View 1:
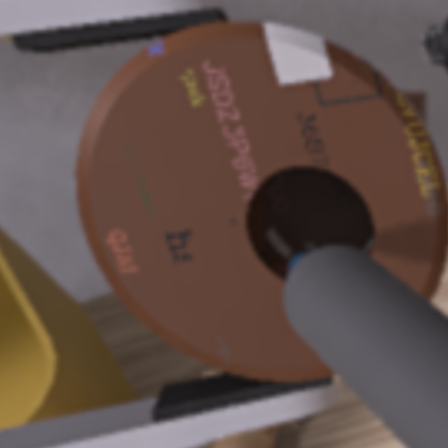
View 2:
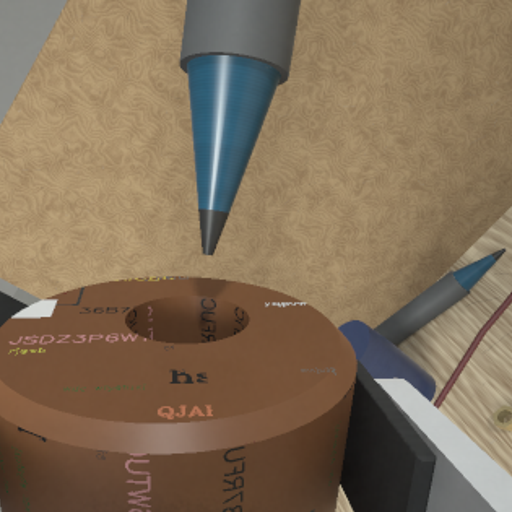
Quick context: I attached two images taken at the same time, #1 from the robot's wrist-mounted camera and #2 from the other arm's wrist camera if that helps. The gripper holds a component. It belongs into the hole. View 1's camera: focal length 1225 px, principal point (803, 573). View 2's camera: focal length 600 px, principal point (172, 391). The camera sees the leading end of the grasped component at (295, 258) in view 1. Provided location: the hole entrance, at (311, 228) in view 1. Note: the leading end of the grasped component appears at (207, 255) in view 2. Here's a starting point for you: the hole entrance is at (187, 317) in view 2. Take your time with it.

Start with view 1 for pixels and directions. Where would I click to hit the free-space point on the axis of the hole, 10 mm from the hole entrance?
(306, 235)

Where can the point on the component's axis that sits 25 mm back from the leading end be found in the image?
(340, 299)

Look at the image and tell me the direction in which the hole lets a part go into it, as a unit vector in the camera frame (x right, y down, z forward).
[-0.29, -0.36, 0.89]

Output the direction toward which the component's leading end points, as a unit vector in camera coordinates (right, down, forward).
[-0.56, -0.42, 0.72]

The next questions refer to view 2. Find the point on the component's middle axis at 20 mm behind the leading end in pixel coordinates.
(228, 108)

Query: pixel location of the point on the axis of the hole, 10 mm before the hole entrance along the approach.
(186, 255)

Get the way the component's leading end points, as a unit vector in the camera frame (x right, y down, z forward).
[-0.13, 0.97, 0.22]

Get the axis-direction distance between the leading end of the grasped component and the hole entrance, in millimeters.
10.8 mm

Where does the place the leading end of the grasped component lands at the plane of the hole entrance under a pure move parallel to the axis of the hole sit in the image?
(206, 323)

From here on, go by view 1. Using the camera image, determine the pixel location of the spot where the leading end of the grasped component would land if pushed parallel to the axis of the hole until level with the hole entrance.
(300, 249)

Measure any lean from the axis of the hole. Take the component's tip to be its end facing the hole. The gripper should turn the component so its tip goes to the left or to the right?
So the tip goes to the right.

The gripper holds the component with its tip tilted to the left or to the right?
The tip is tilted to the left.

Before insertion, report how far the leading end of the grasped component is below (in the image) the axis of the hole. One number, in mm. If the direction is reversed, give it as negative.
3.3

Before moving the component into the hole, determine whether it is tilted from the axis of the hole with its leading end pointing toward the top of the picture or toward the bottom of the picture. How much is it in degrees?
up, 6 degrees

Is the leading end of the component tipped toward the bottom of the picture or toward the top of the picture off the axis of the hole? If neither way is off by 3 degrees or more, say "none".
up

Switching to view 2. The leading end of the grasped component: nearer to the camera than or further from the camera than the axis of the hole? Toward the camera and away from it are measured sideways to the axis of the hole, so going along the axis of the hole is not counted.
nearer
